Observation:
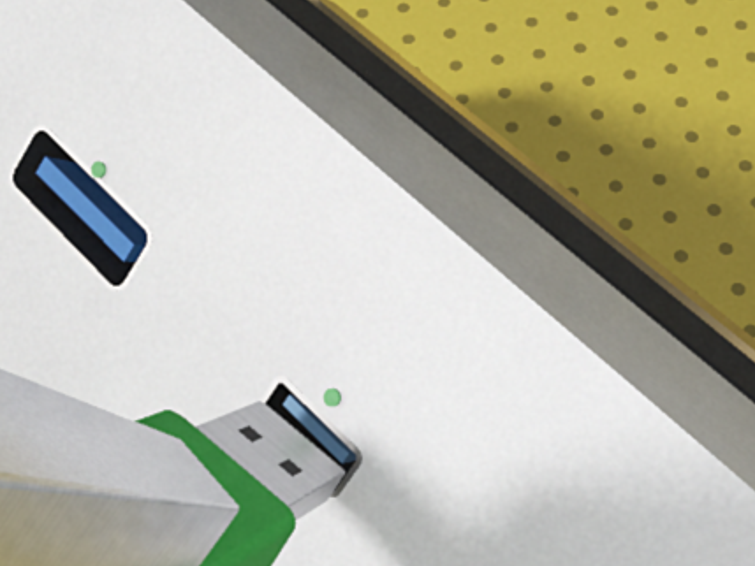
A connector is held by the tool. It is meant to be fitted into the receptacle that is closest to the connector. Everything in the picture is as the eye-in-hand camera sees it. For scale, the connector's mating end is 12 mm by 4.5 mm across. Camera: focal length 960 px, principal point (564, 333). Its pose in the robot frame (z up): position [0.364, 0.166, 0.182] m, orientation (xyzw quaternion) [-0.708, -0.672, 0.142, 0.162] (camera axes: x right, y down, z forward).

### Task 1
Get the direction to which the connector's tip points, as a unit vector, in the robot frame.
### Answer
[-0.54, 0.35, -0.77]
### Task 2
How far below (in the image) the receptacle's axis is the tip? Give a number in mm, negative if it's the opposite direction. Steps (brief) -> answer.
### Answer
Tip at (293, 450), receptacle at (306, 435)
Gap along the axis ≈ 2.3 mm
Pushed straight in, it lands at (307, 447)
Its miss has a component of 12.0 px toward the bottom of the picture
Scale that way ≈ 9.44 px/mm
Offset = 12.0 / 9.44 = 1.3 mm
=> 1.3
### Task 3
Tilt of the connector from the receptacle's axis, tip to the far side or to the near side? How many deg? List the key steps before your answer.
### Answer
Tip at (293, 450)
10 mm back along its center line: (232, 481)
If it were straight, that would be at (227, 462)
The difference has a component of 0.6 px to the near side
At about 8.59 px/mm, that's 0.6 / 8.59 = 0.1 mm
Its back end leans asin(0.1 / 10) = 1° that way, so its tip points to the far side
=> 1° to the far side
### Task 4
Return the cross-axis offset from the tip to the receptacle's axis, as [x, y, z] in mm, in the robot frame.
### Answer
[-1.2, -0.1, 0.5]
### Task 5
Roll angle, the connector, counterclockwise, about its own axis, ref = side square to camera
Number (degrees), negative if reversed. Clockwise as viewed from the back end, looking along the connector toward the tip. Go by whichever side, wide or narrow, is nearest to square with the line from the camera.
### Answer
27
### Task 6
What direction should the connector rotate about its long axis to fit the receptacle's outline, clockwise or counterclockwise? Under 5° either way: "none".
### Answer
none
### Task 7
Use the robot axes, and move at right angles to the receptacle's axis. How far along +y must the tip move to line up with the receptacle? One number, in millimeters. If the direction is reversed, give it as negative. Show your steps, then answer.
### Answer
Move toward the bottom of the picture ≈ -1.3 mm, along [0.93, 0.13, -0.35]
Move to the far side ≈ -0.1 mm, along [-0.03, -0.91, -0.41]
y: -1.3 × 0.13 + -0.1 × -0.91 = -0.1 mm
=> -0.1
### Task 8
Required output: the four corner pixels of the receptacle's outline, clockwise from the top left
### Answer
(280, 379), (359, 457), (332, 493), (256, 415)
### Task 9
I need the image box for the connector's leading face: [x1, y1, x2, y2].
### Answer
[242, 398, 347, 502]
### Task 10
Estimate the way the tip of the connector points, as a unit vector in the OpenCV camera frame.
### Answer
[0.31, -0.18, 0.93]
